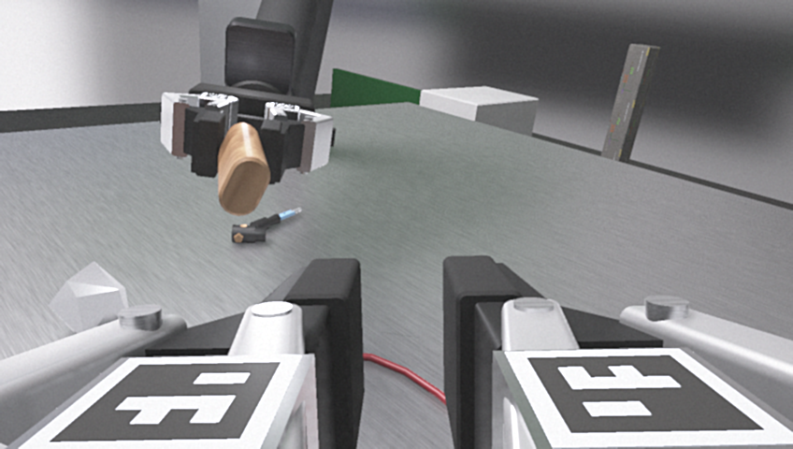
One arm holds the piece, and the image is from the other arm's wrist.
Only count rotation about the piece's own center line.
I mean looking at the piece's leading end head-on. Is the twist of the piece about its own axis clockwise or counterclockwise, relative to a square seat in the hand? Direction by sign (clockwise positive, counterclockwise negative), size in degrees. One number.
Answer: +20
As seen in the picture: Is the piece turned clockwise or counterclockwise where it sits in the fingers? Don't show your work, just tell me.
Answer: Clockwise
